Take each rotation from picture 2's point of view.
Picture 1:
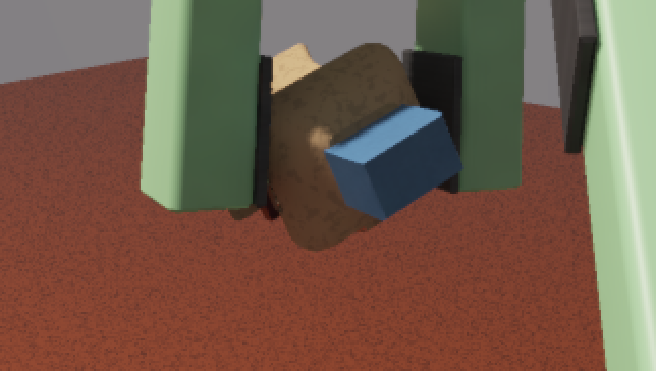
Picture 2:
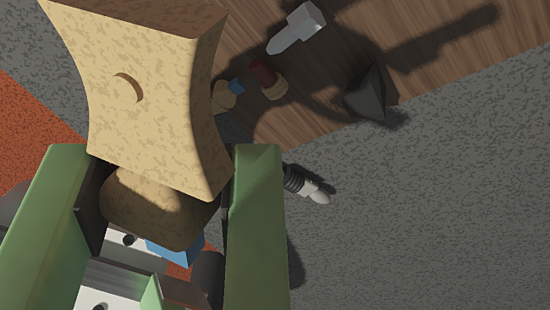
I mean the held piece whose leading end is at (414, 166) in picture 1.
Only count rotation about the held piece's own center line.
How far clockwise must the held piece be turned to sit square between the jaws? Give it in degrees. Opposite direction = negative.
-27
